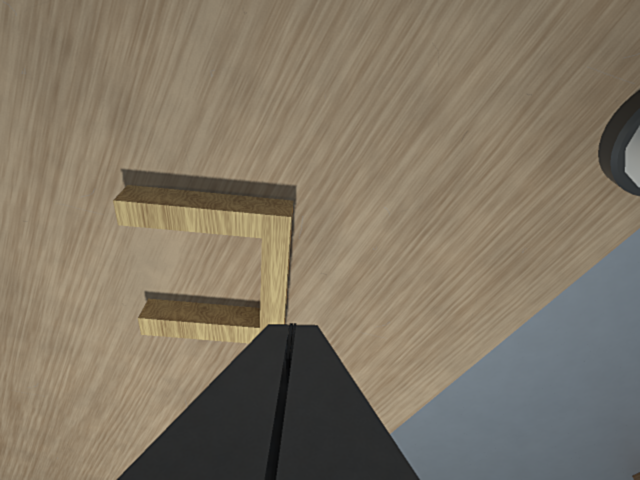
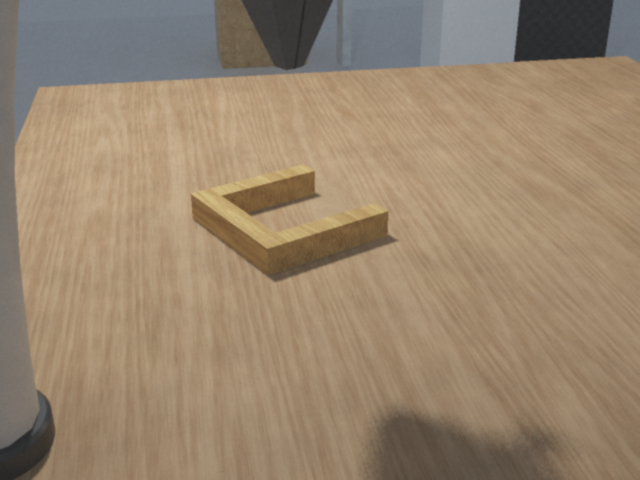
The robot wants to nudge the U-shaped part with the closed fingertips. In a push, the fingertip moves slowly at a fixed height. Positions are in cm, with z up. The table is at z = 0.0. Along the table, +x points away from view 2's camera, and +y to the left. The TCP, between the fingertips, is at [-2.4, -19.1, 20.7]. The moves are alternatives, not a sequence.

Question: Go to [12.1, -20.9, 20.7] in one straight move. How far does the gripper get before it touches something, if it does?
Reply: All the way

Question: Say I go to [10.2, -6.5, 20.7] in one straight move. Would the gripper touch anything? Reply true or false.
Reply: false

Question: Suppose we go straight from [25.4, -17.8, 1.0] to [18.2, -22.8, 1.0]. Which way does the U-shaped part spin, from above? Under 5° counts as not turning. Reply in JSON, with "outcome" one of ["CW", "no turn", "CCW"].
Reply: {"outcome": "CW"}
